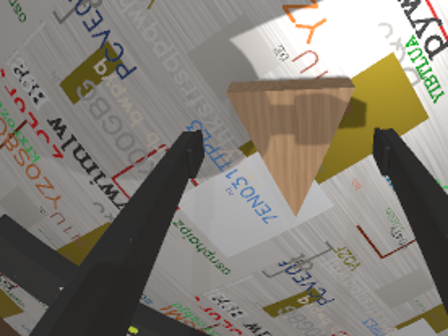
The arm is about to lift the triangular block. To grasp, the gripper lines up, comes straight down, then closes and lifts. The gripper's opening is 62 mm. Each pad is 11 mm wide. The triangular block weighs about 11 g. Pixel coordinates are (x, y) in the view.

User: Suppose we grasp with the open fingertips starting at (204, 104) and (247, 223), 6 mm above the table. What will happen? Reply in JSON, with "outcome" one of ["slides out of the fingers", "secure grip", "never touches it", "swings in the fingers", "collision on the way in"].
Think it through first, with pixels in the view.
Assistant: Way in: clear.
Between the pads: nothing. They close 8 mm to the side of it.
Answer: {"outcome": "never touches it"}
